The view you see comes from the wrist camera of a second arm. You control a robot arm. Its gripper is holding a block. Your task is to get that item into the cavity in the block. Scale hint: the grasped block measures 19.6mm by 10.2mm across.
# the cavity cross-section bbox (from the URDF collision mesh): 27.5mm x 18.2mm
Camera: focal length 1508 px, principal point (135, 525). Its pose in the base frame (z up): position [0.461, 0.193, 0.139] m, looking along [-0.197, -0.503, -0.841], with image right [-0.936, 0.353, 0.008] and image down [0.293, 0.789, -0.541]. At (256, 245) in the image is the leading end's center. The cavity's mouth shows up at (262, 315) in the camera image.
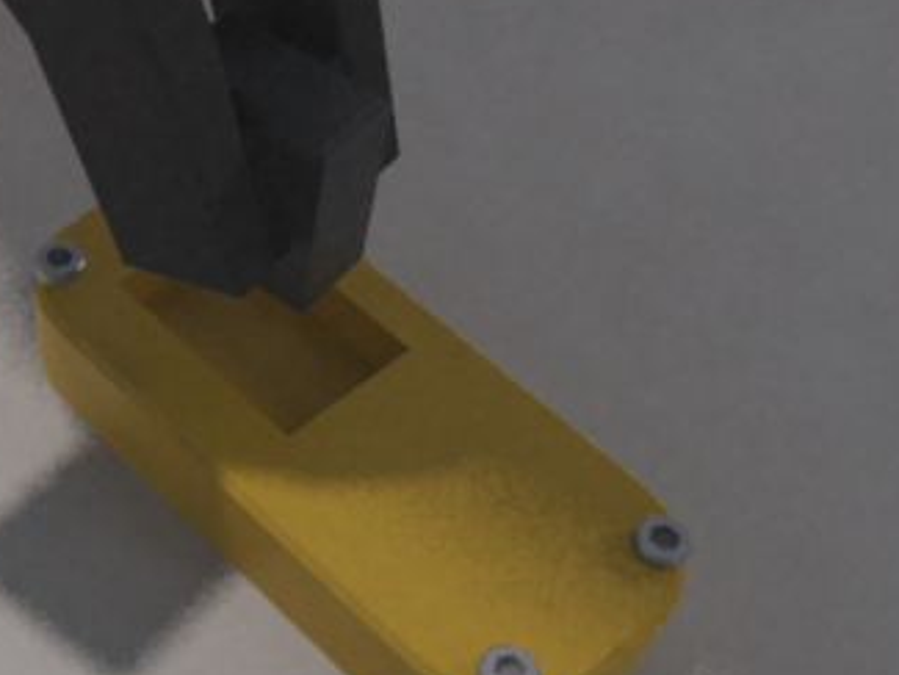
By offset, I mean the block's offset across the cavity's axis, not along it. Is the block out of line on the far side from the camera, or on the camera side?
On the far side from the camera, 0.8 mm.
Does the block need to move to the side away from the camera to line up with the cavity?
No
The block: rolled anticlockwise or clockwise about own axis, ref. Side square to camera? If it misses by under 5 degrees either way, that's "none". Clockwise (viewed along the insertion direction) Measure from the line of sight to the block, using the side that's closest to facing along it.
clockwise
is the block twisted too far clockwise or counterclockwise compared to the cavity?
counterclockwise
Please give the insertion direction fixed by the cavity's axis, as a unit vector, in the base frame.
[0.00, 0.00, -1.00]
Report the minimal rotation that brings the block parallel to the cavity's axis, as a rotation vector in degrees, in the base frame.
[0, 0, 0]
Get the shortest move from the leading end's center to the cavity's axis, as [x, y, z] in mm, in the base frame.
[-0.9, 1.4, 0.0]
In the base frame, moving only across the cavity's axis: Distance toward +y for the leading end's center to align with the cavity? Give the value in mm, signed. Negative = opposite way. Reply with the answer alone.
1.4
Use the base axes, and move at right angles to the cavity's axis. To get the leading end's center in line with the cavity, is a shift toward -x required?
yes
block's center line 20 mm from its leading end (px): (272, 95)
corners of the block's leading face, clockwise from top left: (166, 225), (216, 183), (347, 264), (299, 310)
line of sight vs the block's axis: 43.5 degrees
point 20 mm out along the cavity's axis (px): (278, 181)
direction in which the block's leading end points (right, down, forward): [-0.01, 0.54, 0.84]
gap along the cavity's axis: 10.0 mm
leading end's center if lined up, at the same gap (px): (269, 252)
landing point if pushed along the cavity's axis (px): (249, 308)
